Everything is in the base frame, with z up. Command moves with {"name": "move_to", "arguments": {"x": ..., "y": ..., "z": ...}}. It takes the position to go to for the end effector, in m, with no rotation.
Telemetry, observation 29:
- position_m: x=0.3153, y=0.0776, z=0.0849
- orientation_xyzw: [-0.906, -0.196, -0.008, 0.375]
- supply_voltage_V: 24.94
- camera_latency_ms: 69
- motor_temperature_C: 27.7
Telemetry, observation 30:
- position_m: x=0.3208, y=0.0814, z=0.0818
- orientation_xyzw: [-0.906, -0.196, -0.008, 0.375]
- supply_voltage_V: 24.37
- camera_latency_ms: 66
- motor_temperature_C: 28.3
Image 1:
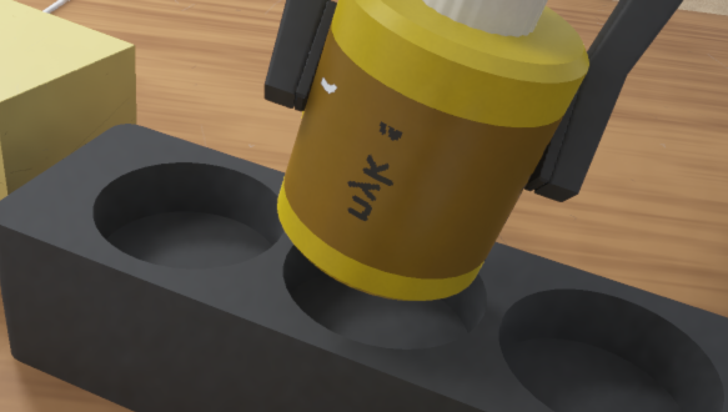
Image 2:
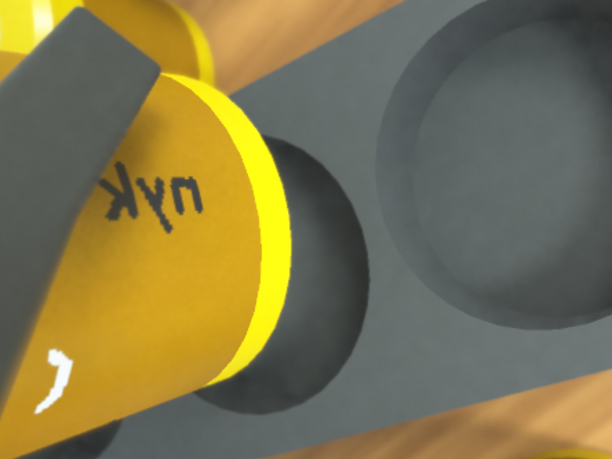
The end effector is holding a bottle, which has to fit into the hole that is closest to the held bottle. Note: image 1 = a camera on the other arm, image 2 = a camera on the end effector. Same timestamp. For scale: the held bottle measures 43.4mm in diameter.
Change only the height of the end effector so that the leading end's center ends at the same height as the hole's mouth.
{"name": "move_to", "arguments": {"x": 0.3208, "y": 0.0814, "z": 0.0670}}
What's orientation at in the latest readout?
[-0.906, -0.196, -0.008, 0.375]
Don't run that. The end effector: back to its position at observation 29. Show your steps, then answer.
Now at x=0.3208, y=0.0814, z=0.0818
Move by x=-0.0055, y=-0.0038, z=0.0031
x: 0.3208 - 0.0055 = 0.3153
y: 0.0814 - 0.0038 = 0.0776
z: 0.0818 + 0.0031 = 0.0849
Answer: {"name": "move_to", "arguments": {"x": 0.3153, "y": 0.0776, "z": 0.0849}}
